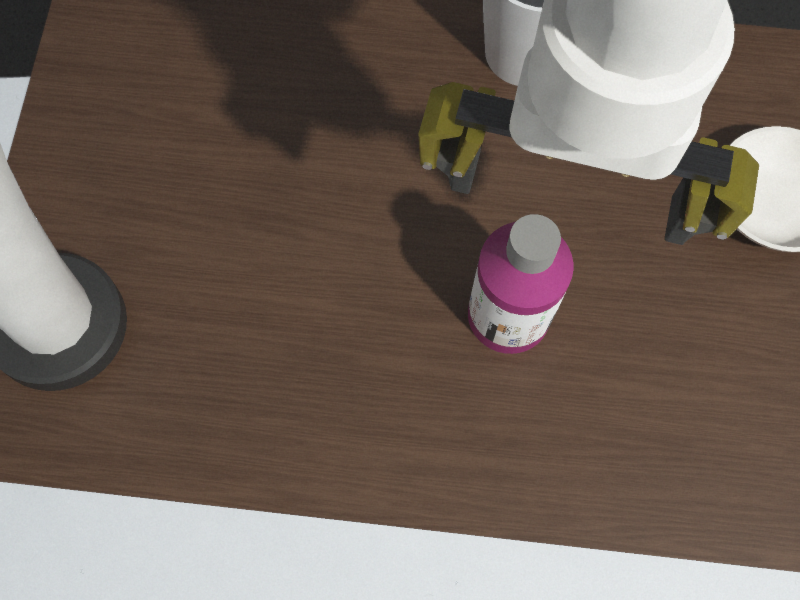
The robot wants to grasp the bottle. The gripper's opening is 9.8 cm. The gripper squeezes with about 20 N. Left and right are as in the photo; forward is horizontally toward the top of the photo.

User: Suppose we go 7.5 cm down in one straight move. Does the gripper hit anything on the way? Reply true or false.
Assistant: false
